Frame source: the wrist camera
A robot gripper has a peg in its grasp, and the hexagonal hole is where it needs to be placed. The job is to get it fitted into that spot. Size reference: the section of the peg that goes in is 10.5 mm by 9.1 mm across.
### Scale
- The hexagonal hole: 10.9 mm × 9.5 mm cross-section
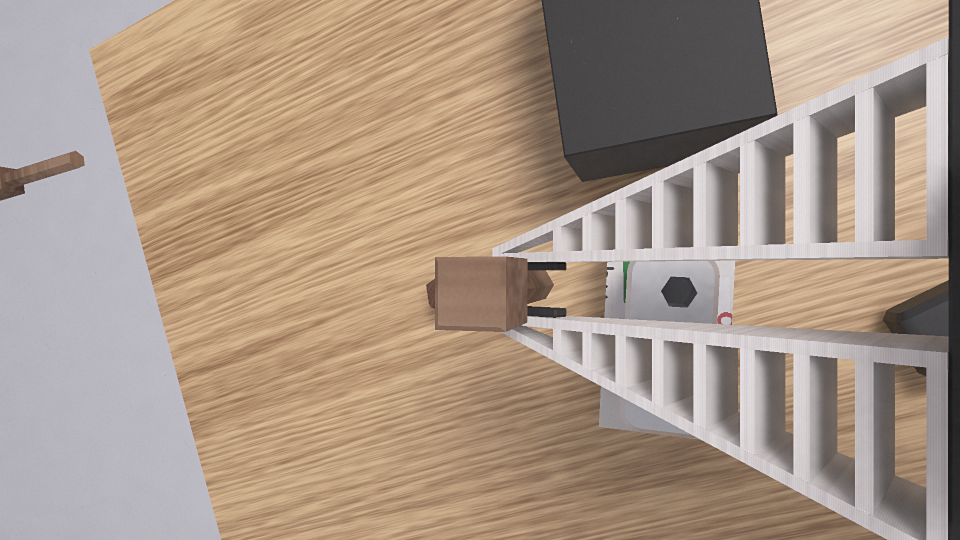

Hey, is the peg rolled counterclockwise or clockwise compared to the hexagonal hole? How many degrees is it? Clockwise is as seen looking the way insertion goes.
Counterclockwise, 3°
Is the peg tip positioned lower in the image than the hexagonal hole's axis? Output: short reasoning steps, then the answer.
Tip at [538, 284], hexagonal hole at [679, 292]
Gap along the axis ≈ 6.9 mm
Pushed straight in, it lands at [541, 284]
Its miss has a component of 6.8 px up in the image
Scale that way ≈ 3.09 px/mm
Offset = 6.8 / 3.09 = 2.2 mm
=> No
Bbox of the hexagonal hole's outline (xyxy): [661, 276, 696, 307]
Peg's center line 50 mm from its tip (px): [499, 289]
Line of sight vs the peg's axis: 11°
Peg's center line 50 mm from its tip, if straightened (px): [499, 289]
